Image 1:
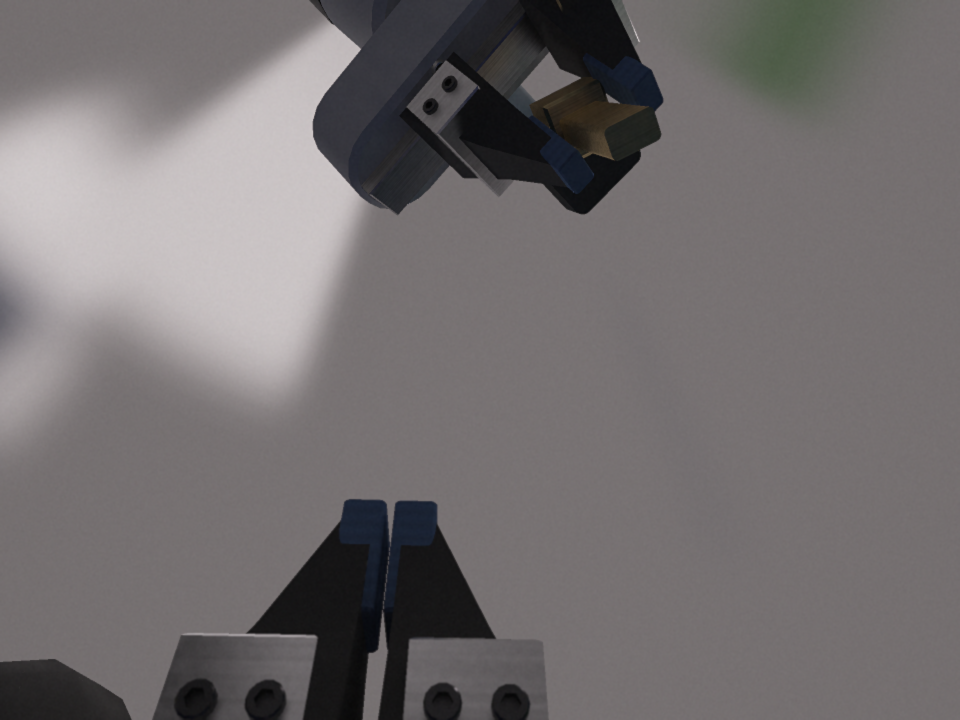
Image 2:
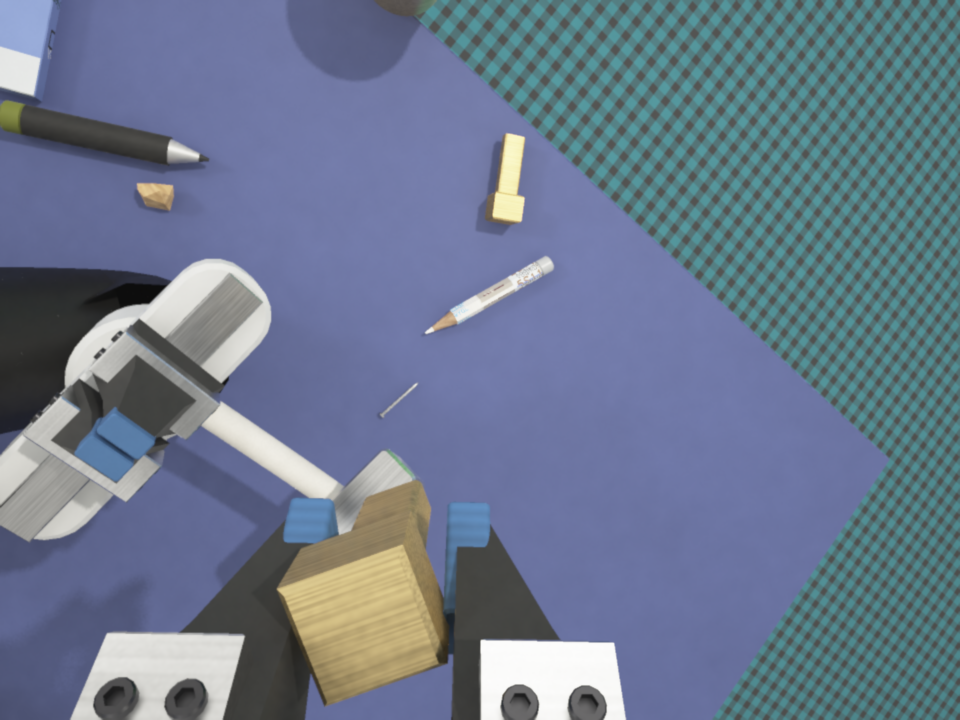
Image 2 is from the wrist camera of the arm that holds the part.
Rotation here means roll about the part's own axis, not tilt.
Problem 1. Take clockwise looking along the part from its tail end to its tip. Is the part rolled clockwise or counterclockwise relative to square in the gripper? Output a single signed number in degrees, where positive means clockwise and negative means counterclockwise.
-22
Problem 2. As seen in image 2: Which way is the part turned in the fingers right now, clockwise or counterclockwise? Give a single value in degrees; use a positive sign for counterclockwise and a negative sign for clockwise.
22
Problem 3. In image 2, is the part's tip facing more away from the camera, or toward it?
away
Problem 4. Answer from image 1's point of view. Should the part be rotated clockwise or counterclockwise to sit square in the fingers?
counterclockwise
